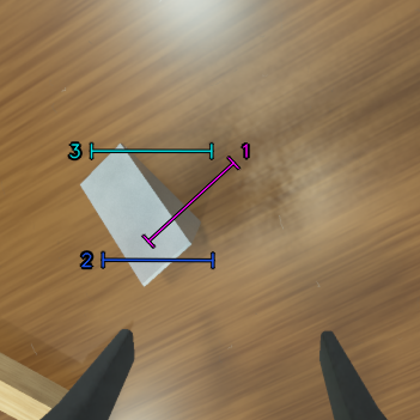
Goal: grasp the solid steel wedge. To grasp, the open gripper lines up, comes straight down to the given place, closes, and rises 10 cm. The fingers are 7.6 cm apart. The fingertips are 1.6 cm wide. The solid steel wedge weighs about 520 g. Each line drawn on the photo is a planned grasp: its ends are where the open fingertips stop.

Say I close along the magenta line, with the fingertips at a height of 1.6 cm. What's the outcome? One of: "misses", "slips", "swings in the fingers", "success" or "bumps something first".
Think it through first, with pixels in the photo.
Open fingertips: (148, 241) and (233, 163)
Way in: a finger hits the solid steel wedge at (144, 262).
Answer: bumps something first
